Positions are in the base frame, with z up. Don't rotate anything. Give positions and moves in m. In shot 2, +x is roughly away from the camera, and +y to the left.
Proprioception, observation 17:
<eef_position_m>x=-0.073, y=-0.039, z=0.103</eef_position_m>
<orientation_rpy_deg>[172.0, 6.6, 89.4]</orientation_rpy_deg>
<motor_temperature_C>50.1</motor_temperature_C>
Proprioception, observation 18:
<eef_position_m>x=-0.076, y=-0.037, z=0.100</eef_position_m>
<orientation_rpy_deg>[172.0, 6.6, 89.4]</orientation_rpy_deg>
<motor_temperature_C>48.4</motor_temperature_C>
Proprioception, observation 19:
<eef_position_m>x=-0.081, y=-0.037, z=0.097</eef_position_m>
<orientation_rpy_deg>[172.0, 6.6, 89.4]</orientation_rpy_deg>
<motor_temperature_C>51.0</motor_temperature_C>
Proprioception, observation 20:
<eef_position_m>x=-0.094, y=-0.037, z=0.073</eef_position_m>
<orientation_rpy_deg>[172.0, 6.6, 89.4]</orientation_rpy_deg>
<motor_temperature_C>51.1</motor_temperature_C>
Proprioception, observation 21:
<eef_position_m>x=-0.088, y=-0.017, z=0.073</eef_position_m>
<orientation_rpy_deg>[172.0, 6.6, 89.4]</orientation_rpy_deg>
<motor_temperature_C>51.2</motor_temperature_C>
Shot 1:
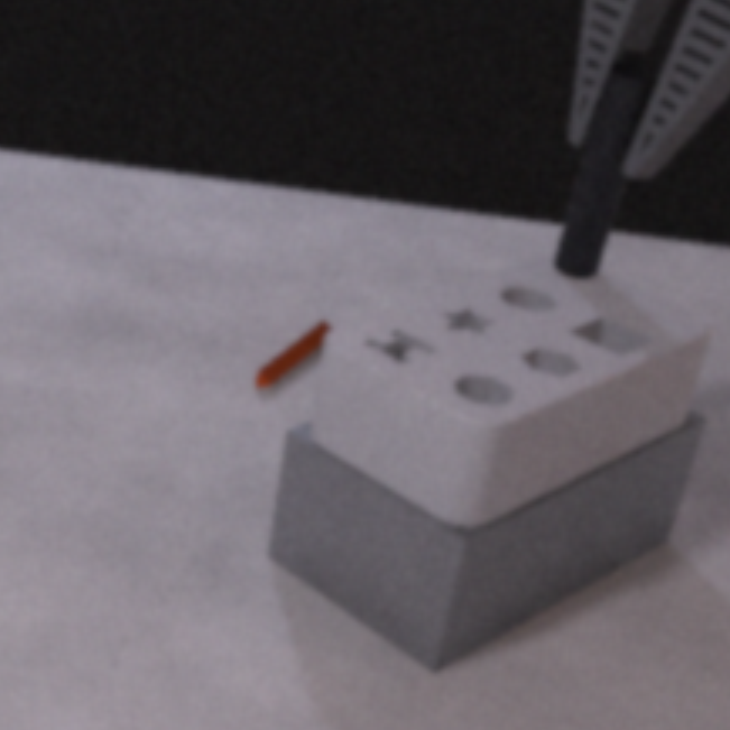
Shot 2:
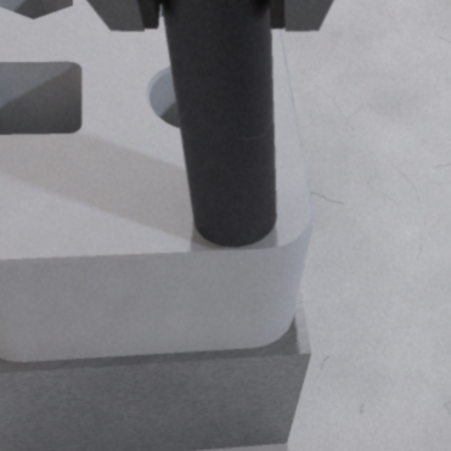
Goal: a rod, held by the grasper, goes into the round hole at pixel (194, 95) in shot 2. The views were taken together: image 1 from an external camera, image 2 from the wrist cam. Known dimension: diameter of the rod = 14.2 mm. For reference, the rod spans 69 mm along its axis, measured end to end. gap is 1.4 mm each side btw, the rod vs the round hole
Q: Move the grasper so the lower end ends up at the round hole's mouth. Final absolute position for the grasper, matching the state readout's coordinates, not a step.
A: x=-0.059, y=-0.008, z=0.072
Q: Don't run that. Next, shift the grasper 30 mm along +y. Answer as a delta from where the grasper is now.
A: x=0.000, y=0.030, z=0.000
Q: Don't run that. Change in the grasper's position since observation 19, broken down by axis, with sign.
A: x=-0.007, y=0.020, z=-0.024
